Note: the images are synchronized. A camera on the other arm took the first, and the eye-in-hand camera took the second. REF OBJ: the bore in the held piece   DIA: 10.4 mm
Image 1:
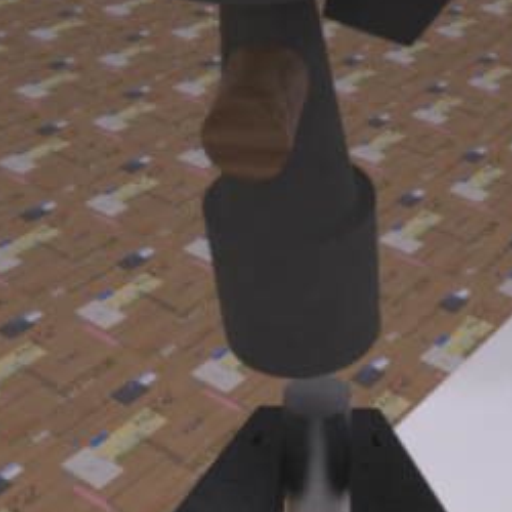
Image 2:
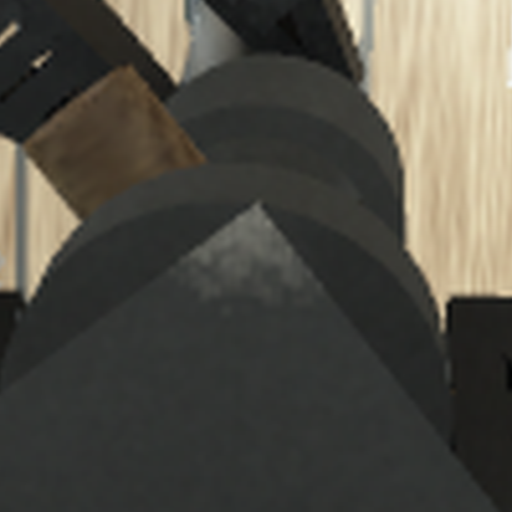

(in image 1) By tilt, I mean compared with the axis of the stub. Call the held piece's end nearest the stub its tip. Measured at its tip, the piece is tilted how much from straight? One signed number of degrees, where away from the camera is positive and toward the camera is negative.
+5°

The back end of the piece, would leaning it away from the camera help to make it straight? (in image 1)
Yes

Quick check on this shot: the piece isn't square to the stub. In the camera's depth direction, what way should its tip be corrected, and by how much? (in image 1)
Toward the camera, 5°

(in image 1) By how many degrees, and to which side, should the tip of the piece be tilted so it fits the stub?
4° to the left

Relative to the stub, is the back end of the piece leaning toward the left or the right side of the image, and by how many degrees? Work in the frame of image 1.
Toward the left side, 4 degrees

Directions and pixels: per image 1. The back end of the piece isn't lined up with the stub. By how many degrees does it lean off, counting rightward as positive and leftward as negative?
-4°

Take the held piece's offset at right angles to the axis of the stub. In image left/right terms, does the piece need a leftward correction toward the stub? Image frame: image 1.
No

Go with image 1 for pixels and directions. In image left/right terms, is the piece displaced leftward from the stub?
Yes

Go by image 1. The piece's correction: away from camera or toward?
Toward the camera.

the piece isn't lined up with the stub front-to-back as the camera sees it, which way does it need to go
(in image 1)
forward, toward the camera

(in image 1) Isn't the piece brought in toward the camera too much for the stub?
No
